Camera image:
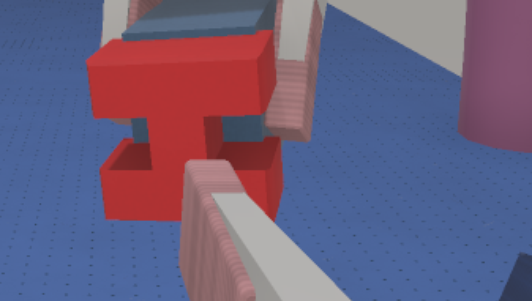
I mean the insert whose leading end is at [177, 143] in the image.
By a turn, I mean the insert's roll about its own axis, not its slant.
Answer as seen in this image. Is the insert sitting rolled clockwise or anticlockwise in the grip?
anticlockwise
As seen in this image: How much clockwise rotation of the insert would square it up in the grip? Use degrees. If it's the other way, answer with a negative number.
6
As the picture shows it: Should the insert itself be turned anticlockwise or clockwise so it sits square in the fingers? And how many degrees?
clockwise, 6°
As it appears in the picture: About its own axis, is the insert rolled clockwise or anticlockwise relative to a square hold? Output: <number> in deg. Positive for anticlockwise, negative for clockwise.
6
